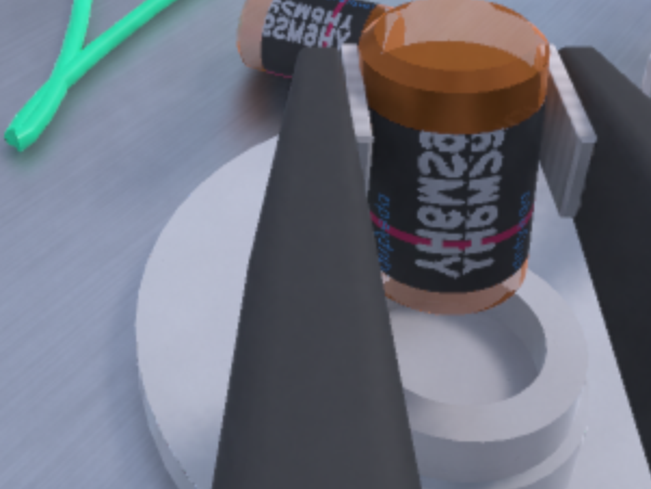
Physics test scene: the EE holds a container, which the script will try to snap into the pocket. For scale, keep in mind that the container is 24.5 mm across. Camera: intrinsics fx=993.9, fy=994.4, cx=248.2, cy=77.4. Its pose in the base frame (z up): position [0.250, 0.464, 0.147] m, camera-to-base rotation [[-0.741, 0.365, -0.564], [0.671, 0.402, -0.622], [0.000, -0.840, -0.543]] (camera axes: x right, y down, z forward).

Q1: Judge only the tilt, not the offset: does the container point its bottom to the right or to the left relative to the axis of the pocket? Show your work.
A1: Bottom at (441, 266)
30 mm back along its center line: (450, 96)
If it were straight, that would be at (465, 101)
The difference has a component of 15.7 px to the left
At about 7.6 px/mm, that's 15.7 / 7.6 = 2.1 mm
Its rear end leans asin(2.1 / 30) = 4° that way, so its bottom points to the right
So: Right
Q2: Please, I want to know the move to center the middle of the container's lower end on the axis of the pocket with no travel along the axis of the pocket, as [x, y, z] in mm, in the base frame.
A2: [-3.0, 1.8, 0.0]
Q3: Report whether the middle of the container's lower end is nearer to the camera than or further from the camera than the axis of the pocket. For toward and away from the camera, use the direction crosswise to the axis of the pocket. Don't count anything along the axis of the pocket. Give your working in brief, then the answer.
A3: Bottom at (441, 266), pocket at (453, 331)
Gap along the axis ≈ 14.5 mm
Pushed straight in, it lands at (432, 334)
Its miss has a component of 7.4 px nearer to the camera
Scale that way ≈ 4.67 px/mm
Offset = 7.4 / 4.67 = 1.6 mm
So: Nearer
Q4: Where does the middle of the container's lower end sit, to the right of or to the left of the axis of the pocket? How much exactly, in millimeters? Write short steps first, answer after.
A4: Bottom at (441, 266), pocket at (453, 331)
Gap along the axis ≈ 14.5 mm
Pushed straight in, it lands at (432, 334)
Its miss has a component of 20.4 px to the left
Scale that way ≈ 6.49 px/mm
Offset = 20.4 / 6.49 = 3.1 mm
So: 3.1 mm left
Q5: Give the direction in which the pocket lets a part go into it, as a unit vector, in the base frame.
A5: [0.00, 0.00, -1.00]
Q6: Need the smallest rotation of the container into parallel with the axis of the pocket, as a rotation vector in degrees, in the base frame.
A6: [-4, -1, 0]
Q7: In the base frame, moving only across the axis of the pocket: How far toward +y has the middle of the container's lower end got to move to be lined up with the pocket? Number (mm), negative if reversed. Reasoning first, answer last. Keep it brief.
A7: Move to the right ≈ 3.1 mm, along [-0.53, 0.85, 0.00]
Move further from the camera ≈ 1.6 mm, along [-0.85, -0.53, 0.00]
y: 3.1 × 0.85 + 1.6 × -0.53 = 1.8 mm
So: +1.8
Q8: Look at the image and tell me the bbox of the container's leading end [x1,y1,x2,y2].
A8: [373, 224, 511, 314]
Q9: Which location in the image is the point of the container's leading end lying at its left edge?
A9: (373, 257)
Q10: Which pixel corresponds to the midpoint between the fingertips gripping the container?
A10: (441, 81)
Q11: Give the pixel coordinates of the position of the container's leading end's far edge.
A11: (448, 224)
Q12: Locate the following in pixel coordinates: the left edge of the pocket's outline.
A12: (363, 313)
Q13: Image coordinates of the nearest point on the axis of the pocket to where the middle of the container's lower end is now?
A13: (463, 263)
